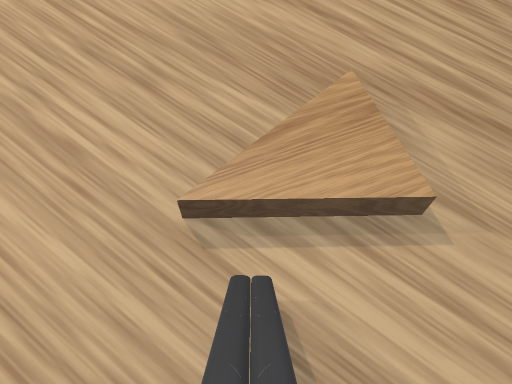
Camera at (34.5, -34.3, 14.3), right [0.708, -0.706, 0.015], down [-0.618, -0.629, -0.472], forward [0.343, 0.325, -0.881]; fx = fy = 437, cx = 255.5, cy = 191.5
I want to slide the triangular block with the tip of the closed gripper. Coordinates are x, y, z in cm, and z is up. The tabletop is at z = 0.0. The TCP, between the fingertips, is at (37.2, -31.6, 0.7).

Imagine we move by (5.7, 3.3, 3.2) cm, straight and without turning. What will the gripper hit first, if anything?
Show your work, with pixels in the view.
Path of the gripper's tip: (250, 287) to (304, 64)
Height above the table: 0.7 cm to 3.9 cm
Nothing is in the way.
Answer: Nothing
